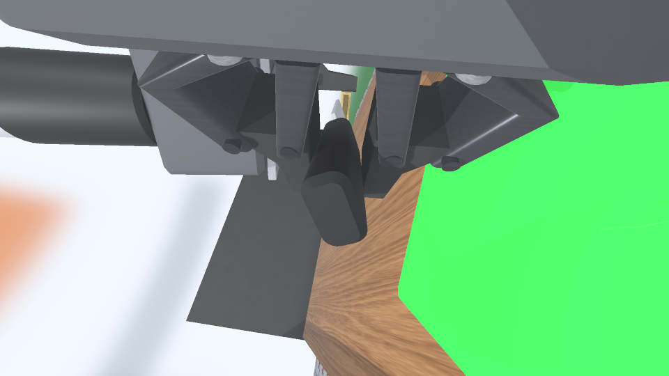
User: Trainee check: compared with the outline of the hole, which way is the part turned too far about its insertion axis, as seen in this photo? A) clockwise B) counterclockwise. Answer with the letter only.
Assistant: B

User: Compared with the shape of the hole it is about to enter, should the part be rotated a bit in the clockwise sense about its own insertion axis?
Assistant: Yes

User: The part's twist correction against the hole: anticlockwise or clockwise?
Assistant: The twist correction is clockwise.

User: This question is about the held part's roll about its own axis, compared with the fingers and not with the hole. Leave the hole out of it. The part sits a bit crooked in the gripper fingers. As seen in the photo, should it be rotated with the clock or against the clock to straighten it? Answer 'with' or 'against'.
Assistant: with

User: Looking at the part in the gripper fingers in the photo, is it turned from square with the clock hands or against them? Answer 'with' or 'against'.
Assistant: against

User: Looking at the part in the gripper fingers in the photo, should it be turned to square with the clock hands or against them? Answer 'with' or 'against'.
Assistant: with
